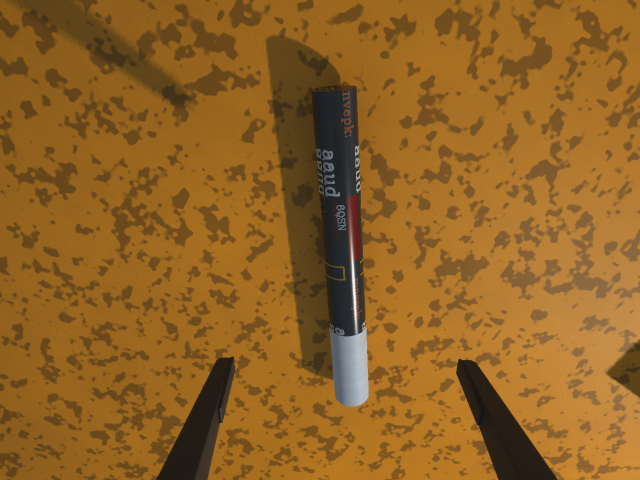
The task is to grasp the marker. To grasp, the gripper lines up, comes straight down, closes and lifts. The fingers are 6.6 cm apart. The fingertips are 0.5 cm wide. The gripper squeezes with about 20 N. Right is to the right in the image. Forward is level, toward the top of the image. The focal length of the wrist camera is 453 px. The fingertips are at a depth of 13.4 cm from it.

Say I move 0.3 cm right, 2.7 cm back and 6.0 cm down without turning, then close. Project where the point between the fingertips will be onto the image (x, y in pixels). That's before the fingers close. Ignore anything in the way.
(342, 321)

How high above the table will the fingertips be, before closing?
0.7 cm

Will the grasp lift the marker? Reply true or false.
true
